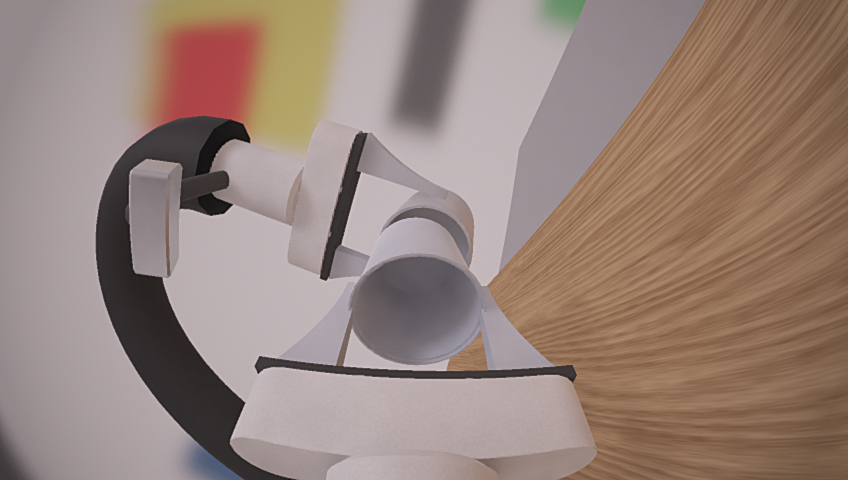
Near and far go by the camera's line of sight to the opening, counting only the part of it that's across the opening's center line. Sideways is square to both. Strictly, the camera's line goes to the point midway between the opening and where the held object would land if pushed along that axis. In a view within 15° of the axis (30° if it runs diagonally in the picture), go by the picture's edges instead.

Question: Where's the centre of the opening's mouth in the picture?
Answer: [424, 251]
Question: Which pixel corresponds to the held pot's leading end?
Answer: [415, 257]
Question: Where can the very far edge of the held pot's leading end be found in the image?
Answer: [400, 290]
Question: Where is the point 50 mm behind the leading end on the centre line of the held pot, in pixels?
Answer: [417, 304]
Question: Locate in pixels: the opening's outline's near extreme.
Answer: [443, 212]
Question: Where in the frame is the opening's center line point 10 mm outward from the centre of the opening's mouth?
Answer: [421, 257]
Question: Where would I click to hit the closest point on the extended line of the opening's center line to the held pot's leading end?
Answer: [420, 259]
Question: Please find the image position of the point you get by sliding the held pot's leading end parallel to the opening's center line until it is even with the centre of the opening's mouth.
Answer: [419, 249]
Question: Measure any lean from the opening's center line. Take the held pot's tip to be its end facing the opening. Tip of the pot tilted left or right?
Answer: Left
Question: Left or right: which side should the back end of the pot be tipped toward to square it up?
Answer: Left
